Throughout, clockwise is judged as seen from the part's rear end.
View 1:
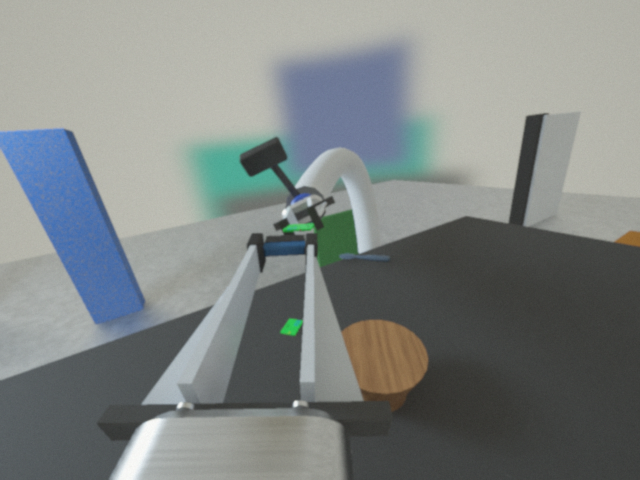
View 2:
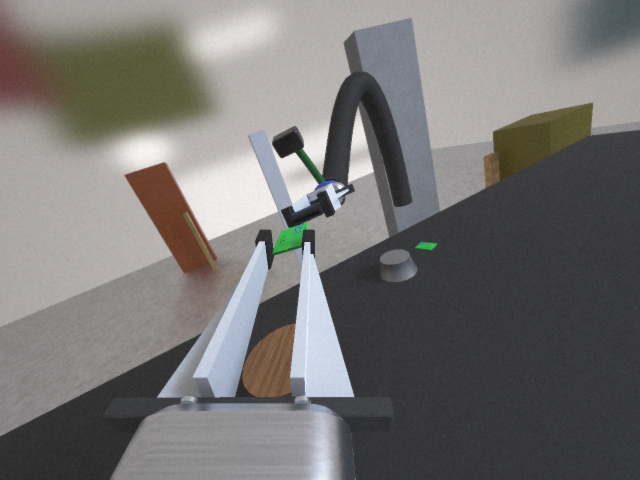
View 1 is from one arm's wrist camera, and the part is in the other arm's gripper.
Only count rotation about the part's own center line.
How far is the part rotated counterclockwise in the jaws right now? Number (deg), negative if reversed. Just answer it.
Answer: 23
